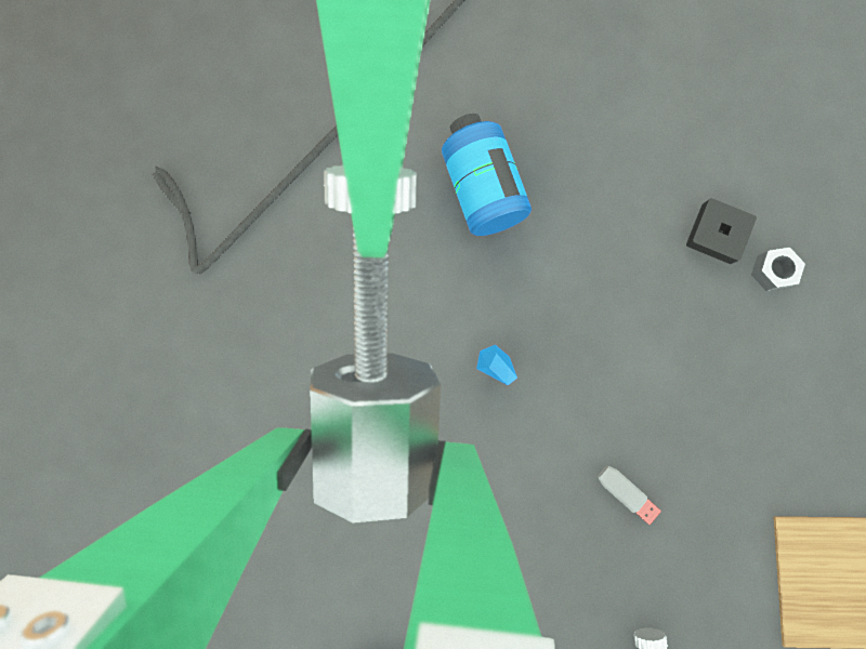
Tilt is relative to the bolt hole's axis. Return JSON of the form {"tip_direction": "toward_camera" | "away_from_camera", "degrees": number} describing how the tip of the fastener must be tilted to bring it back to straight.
{"tip_direction": "toward_camera", "degrees": 7}
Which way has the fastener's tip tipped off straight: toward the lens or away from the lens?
Away from the lens, by 7°.
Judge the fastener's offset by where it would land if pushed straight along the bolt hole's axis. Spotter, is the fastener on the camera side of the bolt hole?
Yes
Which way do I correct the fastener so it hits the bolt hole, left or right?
left
